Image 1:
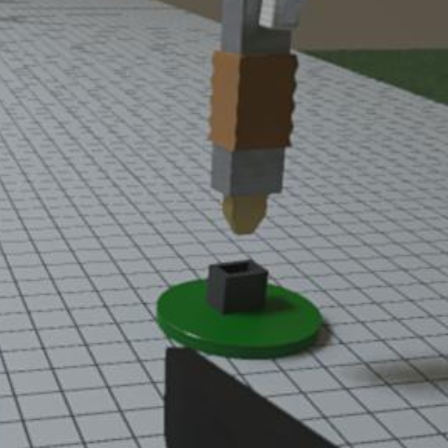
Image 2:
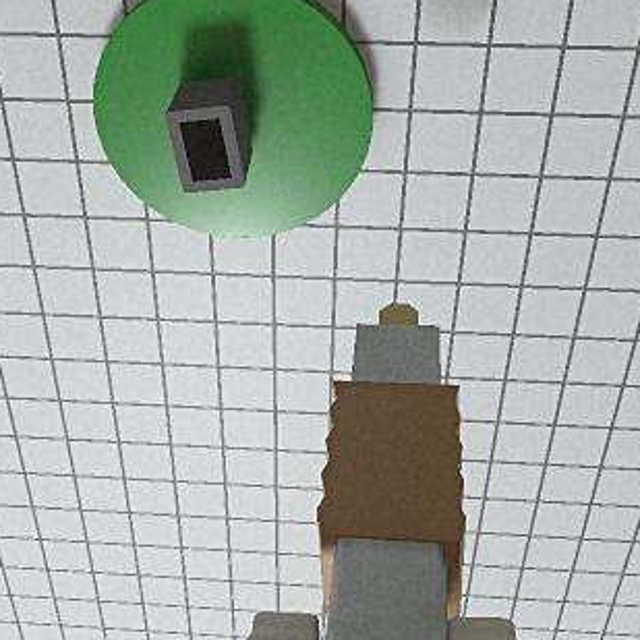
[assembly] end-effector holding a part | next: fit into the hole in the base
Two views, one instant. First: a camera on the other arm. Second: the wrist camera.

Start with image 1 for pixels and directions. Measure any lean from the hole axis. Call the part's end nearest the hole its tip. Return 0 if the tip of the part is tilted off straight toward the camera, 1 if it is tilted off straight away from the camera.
0
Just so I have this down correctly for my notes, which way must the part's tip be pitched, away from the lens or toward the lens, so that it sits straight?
Away
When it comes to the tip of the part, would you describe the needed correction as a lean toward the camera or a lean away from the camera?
Away
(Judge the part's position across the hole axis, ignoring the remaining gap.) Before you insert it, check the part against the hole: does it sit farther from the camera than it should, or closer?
Closer
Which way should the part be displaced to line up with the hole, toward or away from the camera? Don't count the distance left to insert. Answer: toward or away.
away
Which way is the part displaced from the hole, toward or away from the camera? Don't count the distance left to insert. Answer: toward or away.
toward
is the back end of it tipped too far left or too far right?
left
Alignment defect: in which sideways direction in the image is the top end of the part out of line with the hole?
Left
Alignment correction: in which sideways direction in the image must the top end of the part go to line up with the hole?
Right
